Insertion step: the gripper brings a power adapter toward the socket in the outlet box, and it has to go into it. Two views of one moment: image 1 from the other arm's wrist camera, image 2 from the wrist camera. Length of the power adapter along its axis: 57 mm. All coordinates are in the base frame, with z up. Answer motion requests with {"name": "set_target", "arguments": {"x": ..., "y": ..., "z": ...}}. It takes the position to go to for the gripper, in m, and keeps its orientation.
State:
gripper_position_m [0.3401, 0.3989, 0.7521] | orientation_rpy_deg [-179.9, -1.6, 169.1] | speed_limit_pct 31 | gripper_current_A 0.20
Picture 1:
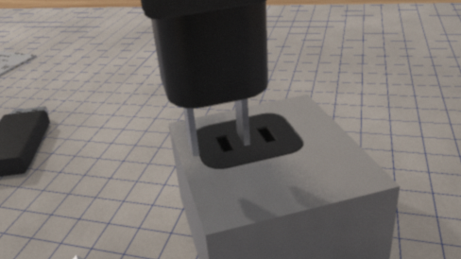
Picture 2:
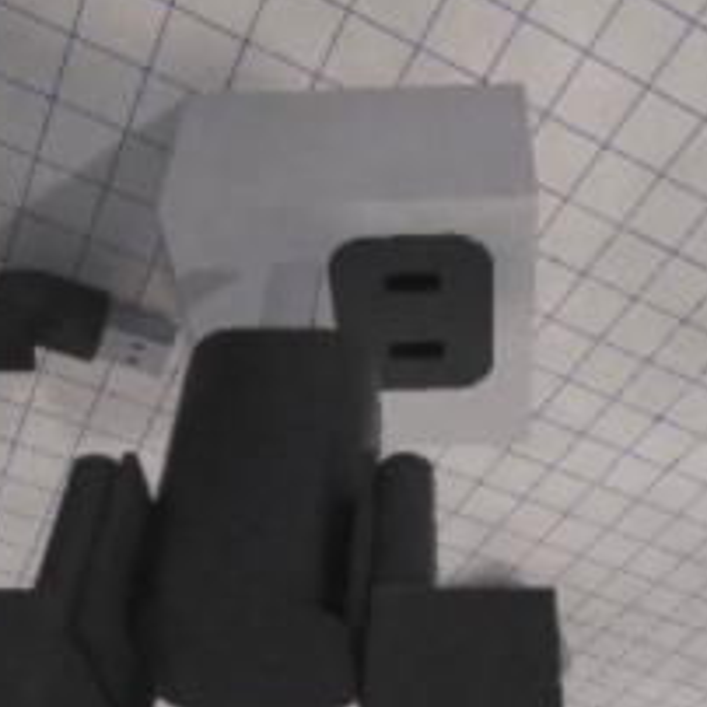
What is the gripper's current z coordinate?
0.7521
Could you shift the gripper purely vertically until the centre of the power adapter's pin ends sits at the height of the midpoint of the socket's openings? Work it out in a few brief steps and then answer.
Now at [0.3401, 0.3989, 0.7521]
Move by [0.0000, 0.0000, -0.0097]
x: 0.3401 + 0.0000 = 0.3401
y: 0.3989 + 0.0000 = 0.3989
z: 0.7521 - 0.0097 = 0.7424
Answer: {"name": "set_target", "arguments": {"x": 0.3401, "y": 0.3989, "z": 0.7424}}
